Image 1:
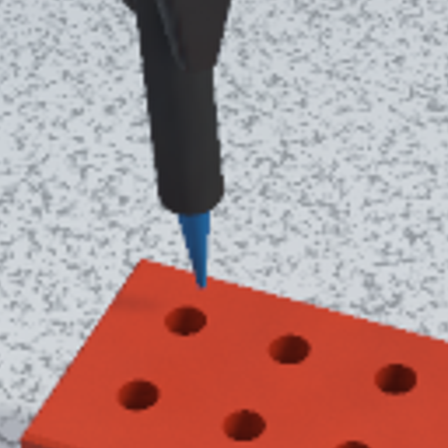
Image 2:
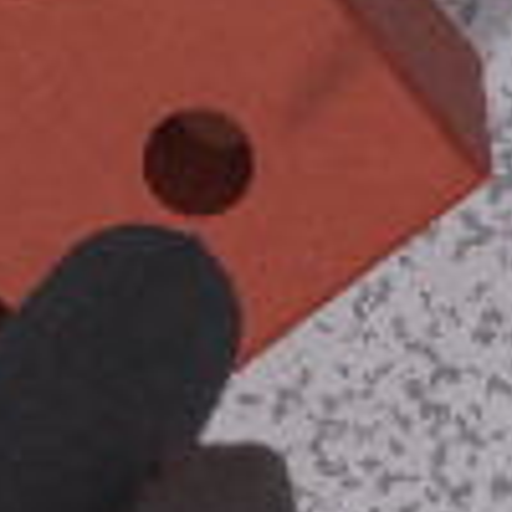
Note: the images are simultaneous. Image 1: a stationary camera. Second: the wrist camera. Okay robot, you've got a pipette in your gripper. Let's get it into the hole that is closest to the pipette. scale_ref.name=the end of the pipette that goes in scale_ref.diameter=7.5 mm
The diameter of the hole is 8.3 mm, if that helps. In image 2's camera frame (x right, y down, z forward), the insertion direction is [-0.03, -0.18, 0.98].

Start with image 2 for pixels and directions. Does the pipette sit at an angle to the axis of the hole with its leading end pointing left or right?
Right
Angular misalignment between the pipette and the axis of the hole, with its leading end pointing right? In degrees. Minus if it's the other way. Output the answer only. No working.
2.0
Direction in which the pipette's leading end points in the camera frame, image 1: [0.06, 0.65, 0.76]
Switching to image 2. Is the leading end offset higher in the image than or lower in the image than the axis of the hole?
Lower
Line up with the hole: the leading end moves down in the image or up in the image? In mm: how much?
4 mm up
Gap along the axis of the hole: 7 mm
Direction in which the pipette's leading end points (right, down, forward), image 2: [0.00, -0.12, 0.99]
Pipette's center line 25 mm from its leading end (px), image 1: [191, 193]
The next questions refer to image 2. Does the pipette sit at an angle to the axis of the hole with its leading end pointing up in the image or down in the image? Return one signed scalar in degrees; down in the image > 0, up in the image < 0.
3.2
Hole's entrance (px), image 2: [198, 163]
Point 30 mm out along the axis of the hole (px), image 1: [177, 205]
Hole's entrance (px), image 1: [185, 320]
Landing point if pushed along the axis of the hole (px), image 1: [203, 312]
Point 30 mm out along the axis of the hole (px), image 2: [153, 271]
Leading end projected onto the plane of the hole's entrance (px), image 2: [203, 217]
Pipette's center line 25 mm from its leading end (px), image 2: [140, 323]
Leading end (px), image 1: [201, 286]
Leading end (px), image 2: [194, 241]
